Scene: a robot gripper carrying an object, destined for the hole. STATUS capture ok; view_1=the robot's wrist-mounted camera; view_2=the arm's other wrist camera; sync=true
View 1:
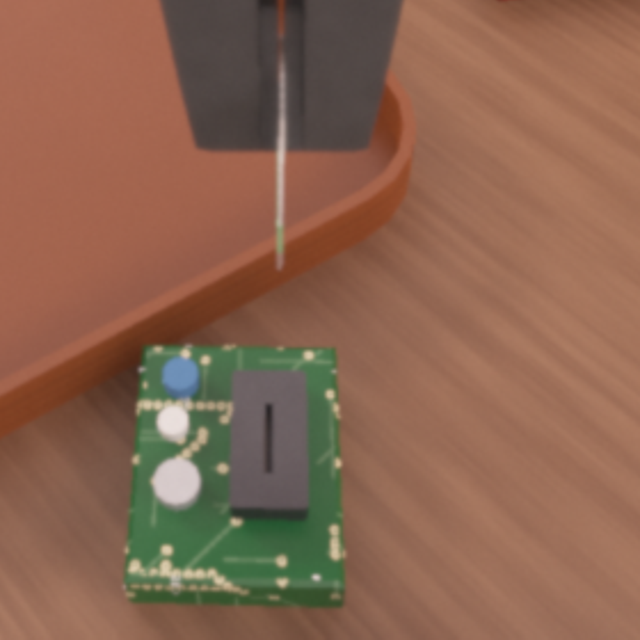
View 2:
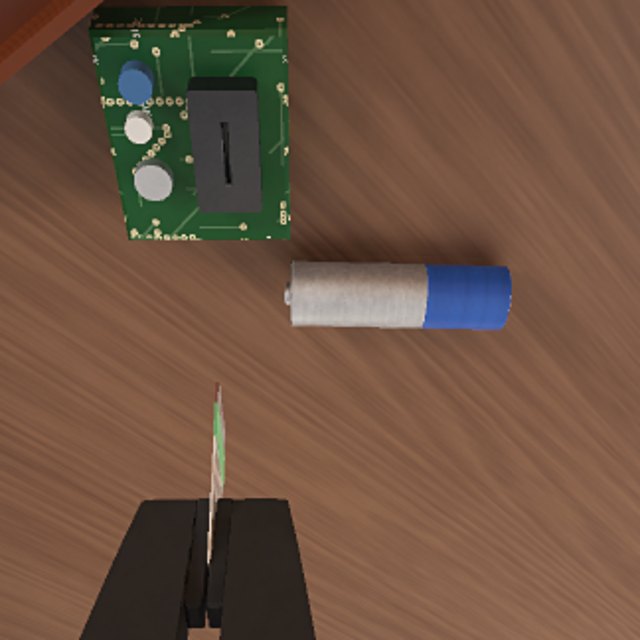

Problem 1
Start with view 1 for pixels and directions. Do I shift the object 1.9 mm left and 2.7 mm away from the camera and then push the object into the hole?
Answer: Not yet. Tilt the object's rear end 2° away from the camera, pivoting on its tip. Then make that move, and push it straight in.
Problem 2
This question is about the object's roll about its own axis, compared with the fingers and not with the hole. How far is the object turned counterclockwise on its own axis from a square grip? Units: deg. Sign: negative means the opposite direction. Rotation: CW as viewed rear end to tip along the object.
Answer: 0
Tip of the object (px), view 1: [279, 229]
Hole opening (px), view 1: [269, 436]
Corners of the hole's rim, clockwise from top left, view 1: [266, 402], [272, 402], [271, 471], [266, 471]
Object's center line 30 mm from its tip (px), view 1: [282, 77]
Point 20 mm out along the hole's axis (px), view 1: [267, 379]
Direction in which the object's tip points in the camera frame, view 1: [0.04, 0.65, 0.76]
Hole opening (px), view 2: [226, 155]
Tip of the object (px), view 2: [220, 410]
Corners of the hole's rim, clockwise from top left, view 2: [221, 123], [226, 123], [231, 185], [226, 185]
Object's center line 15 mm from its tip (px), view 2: [217, 491]
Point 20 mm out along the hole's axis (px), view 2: [221, 215]
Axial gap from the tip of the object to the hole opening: 65.3 mm
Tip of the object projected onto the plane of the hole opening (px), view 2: [237, 169]
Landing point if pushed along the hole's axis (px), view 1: [280, 452]
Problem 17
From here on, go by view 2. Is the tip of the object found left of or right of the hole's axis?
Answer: Right
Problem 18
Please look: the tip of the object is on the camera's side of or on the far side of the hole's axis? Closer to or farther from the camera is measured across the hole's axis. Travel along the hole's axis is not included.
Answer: Far side
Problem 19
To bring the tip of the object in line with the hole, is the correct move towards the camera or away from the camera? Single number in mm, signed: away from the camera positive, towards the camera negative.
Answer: -2.4
